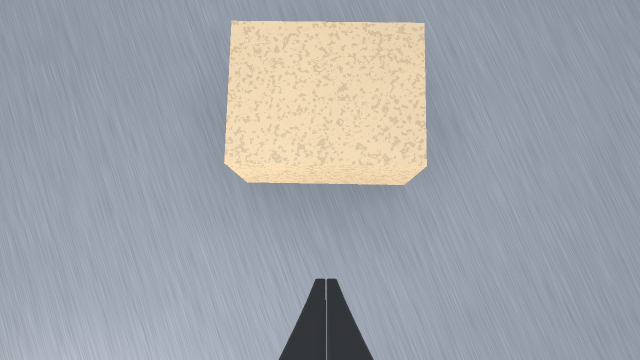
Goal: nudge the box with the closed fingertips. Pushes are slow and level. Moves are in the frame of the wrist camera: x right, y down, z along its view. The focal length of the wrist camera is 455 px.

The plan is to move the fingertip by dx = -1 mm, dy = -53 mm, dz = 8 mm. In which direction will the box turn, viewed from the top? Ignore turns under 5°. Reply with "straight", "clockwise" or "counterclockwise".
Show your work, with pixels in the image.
The push goes from [326, 290] to [322, 131].
In the image, it goes mostly up.
The center of mass is at [326, 111]. Projected to the push's height, it's at [326, 99].
The push's line passes through the center of mass.
Pushing up, through the center of mass, slides it with almost no turn.
Answer: straight
